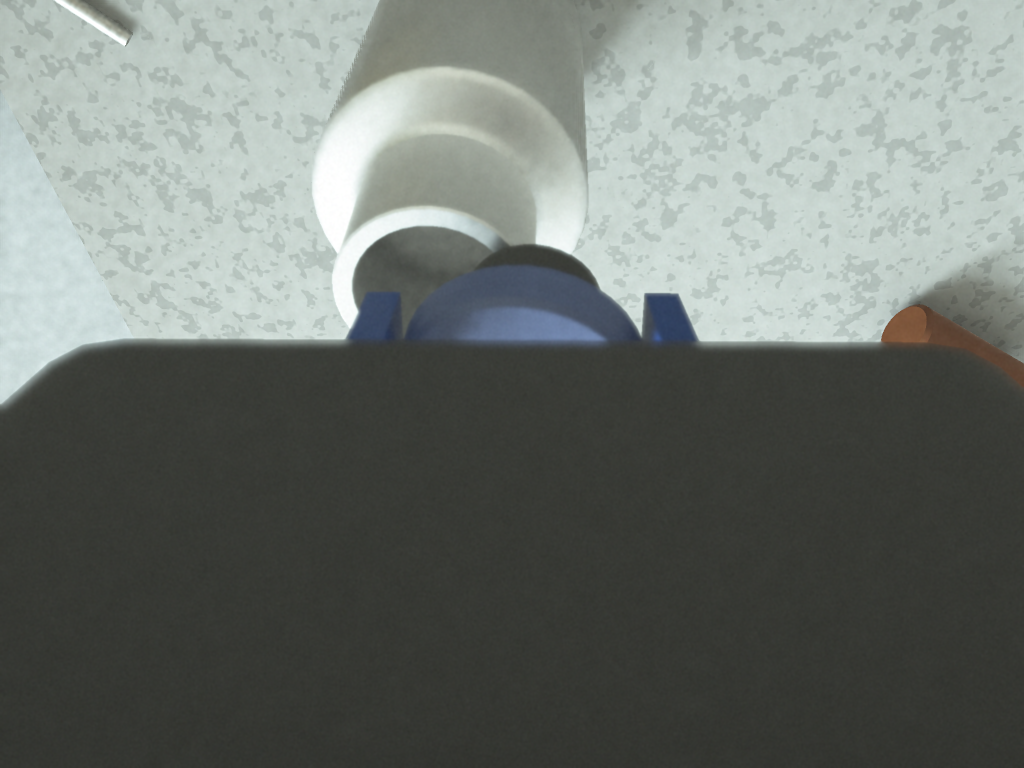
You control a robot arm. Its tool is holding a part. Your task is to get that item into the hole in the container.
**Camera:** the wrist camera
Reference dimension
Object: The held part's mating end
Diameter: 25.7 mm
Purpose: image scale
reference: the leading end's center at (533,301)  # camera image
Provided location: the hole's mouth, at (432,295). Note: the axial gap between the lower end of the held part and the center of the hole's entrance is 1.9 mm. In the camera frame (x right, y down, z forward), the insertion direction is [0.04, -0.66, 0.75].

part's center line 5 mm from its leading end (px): (530,321)
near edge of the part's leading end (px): (542,244)
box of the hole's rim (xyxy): [352, 225, 514, 357]
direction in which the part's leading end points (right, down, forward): [0.11, -0.66, 0.74]
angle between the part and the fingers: 16.7°
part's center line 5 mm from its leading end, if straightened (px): (532,321)
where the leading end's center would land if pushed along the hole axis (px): (533,294)
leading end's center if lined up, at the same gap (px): (431,302)
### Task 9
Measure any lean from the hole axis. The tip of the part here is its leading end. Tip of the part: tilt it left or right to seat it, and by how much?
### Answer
Left by 3.7°
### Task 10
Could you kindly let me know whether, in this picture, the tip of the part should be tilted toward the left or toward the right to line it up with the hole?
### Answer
The tip should be tilted toward the left.
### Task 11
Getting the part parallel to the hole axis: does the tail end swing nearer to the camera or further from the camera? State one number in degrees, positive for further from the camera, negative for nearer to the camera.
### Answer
-0.5
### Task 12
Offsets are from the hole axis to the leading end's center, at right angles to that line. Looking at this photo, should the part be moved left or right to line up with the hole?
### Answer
It should be moved left.
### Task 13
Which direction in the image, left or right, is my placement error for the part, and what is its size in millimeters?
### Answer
Right, 16 mm
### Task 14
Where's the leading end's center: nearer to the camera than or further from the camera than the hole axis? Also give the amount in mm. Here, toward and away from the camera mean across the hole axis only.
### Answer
nearer, 2 mm
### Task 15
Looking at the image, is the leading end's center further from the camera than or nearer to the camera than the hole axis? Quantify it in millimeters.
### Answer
nearer, 2 mm
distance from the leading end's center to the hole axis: 17 mm
